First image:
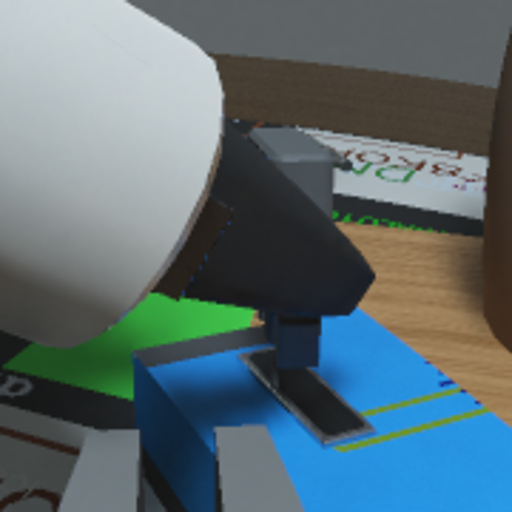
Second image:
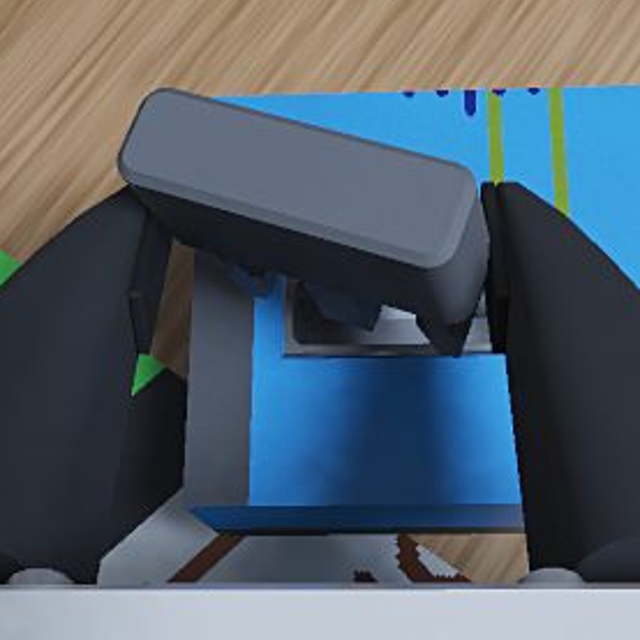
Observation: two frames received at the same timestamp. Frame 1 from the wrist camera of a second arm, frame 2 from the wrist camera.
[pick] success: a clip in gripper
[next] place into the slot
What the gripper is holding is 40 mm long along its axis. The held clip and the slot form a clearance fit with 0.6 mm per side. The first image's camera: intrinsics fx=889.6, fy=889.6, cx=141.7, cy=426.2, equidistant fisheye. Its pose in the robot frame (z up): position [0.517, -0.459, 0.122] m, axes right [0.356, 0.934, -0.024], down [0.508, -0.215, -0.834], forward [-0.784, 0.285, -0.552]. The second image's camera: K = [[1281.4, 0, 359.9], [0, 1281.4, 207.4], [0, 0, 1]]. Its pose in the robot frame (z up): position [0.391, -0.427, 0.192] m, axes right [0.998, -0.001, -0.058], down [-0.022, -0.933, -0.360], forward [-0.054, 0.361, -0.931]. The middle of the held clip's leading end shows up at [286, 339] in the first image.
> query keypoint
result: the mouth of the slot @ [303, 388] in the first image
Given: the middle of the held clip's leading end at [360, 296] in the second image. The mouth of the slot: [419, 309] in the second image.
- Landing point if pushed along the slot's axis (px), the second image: [364, 313]
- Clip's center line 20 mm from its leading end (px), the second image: [329, 240]
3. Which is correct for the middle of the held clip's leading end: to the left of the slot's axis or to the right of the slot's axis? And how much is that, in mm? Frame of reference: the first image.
4 mm left
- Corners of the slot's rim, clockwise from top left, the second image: [293, 279], [545, 274], [549, 341], [291, 345]
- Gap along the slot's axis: 7 mm
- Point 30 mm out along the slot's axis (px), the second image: [414, 230]
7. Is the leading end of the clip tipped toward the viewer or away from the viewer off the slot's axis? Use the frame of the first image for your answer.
Toward
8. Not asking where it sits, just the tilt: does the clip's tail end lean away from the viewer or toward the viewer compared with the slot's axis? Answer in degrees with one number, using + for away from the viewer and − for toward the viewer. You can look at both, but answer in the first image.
6
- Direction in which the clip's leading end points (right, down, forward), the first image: [0.05, 0.89, 0.45]
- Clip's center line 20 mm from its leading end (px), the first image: [287, 242]
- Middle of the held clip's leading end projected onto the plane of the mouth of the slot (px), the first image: [284, 371]
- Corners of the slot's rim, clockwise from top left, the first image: [245, 355], [283, 347], [367, 426], [326, 437]
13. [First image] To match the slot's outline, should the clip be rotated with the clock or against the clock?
against
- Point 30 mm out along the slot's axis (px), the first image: [313, 246]
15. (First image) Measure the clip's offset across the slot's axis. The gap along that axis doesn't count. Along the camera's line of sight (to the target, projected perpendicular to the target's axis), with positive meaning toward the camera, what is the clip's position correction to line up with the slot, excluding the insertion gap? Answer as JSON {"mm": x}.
{"mm": 6}
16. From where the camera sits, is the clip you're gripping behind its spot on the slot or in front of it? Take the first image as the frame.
Behind
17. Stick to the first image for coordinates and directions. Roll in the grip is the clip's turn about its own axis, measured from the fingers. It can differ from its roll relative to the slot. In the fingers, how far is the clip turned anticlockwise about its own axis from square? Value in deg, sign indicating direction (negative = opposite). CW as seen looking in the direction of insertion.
-20
